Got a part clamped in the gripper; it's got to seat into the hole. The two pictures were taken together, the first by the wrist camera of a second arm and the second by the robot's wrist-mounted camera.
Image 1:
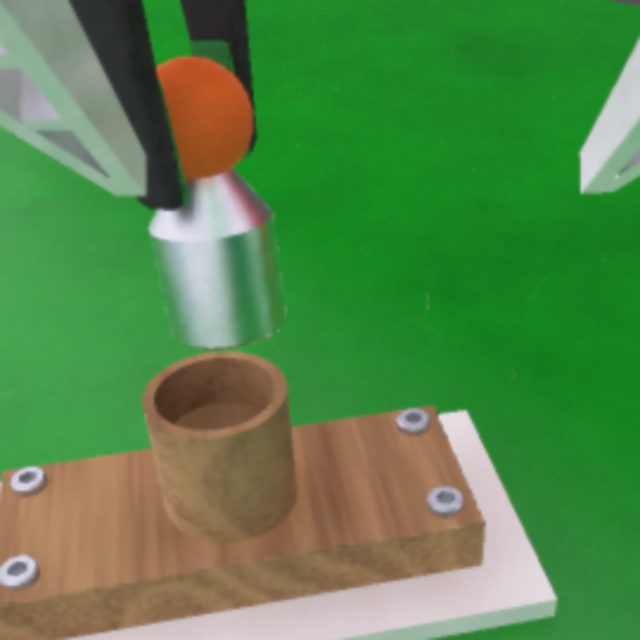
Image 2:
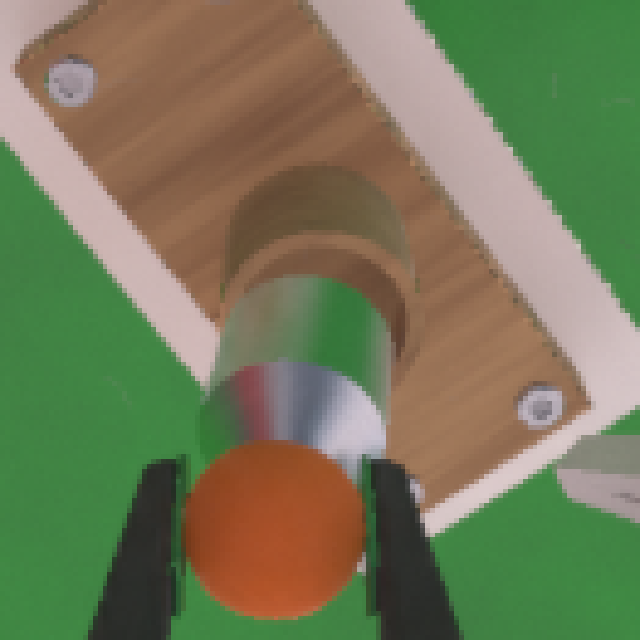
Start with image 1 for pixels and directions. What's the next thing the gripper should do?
Tilt the part's back end 9° toward the viewer, pivoting on its leading end. Shift the part 4 mm to the left. Then push it straight in.
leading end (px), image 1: (229, 325)
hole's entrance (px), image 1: (215, 392)
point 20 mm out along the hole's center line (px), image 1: (197, 284)
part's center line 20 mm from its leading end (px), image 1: (207, 197)
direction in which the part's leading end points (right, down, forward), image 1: [0.09, 0.86, 0.50]
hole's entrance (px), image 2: (321, 326)
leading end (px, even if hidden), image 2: (307, 347)
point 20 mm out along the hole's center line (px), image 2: (327, 408)
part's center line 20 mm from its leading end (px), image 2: (287, 458)
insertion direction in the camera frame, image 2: [-0.01, -0.20, 0.98]
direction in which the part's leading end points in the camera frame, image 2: [0.10, -0.31, 0.94]
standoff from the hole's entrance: 13 mm
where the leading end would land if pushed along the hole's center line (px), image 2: (304, 299)
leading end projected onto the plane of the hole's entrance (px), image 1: (238, 390)
